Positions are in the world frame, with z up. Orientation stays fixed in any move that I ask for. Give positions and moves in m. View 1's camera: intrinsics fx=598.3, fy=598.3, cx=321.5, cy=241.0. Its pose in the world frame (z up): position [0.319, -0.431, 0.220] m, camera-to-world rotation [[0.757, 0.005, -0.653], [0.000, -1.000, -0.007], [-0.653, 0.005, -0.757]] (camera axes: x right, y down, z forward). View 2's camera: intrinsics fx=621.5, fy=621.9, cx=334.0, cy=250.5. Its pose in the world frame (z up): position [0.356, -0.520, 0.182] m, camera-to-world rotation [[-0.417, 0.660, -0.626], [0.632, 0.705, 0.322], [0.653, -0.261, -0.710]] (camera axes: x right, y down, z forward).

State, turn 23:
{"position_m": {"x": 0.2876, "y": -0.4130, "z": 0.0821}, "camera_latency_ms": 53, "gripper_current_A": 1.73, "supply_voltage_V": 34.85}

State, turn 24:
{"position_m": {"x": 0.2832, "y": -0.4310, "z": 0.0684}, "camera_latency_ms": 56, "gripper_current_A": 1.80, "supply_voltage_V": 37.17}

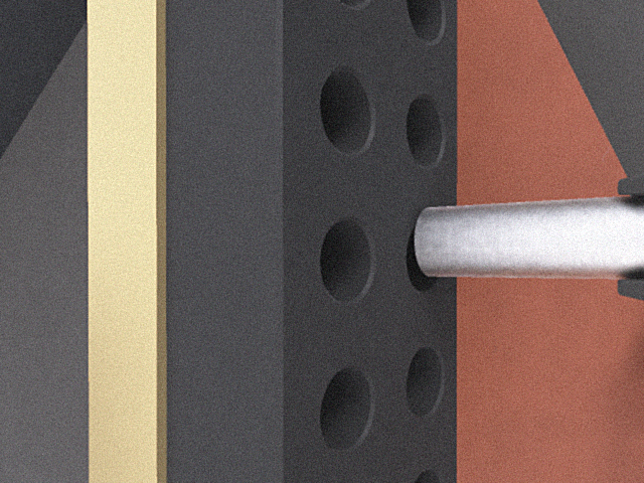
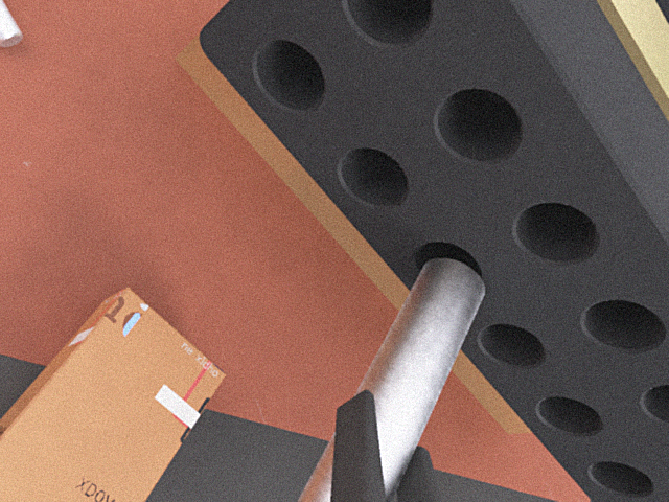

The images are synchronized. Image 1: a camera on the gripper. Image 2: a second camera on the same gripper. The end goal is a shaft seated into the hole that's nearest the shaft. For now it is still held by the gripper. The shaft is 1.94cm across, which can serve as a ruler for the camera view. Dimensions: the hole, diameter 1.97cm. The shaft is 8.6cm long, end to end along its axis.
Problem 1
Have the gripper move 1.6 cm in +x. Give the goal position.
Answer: {"x": 0.2992, "y": -0.4310, "z": 0.0684}

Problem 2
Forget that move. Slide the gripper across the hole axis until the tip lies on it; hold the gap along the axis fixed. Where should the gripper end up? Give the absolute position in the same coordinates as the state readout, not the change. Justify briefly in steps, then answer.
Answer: Now at {"x": 0.2832, "y": -0.4310, "z": 0.0684}
Move by {"x": 0.0000, "y": -0.0043, "z": 0.0000}
x: 0.2832 + 0.0000 = 0.2832
y: -0.4310 - 0.0043 = -0.4353
z: 0.0684 + 0.0000 = 0.0684
=> {"x": 0.2832, "y": -0.4353, "z": 0.0684}
